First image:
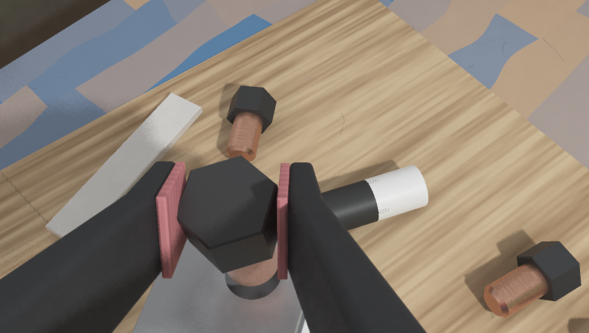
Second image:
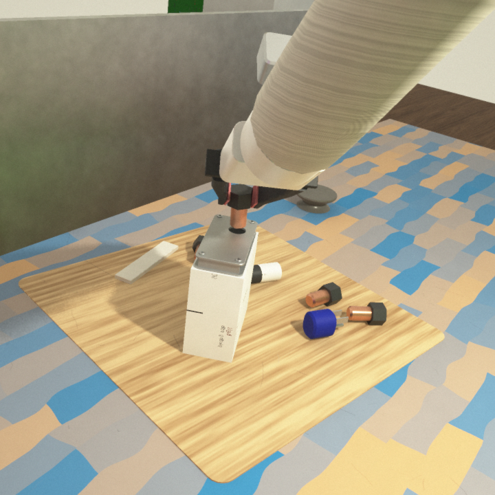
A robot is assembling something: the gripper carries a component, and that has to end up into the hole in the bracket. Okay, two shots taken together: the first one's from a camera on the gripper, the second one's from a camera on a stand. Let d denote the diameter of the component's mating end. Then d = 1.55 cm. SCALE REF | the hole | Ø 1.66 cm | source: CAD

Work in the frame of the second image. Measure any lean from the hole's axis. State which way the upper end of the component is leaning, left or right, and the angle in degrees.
Left, 3.0 degrees
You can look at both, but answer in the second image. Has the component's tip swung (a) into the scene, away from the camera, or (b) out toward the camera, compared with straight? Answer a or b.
a
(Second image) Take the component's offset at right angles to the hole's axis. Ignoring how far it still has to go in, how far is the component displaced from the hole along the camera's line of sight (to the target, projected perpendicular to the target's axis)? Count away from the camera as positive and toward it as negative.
+1 mm
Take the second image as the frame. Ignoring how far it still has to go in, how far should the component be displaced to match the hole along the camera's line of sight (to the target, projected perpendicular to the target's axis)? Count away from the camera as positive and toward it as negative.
-1 mm
